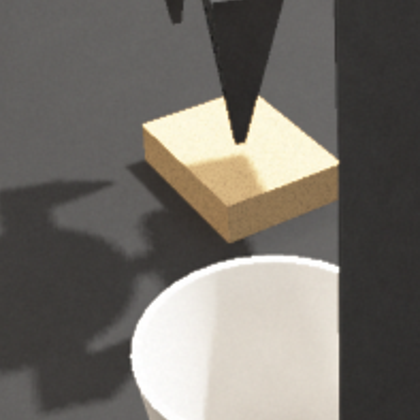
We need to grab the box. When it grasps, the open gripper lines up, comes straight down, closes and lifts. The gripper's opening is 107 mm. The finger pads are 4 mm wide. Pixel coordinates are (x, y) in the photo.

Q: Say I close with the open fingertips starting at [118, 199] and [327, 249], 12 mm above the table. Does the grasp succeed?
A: No.
